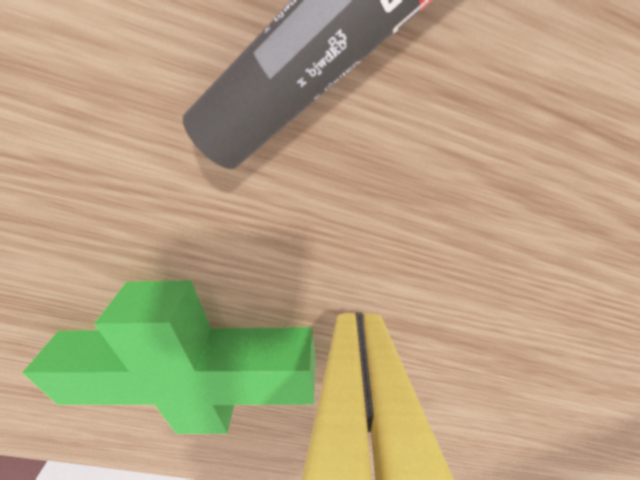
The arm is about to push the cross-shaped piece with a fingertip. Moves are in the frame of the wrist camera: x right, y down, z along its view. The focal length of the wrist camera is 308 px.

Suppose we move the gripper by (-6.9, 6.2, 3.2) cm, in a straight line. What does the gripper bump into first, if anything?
The cross-shaped piece
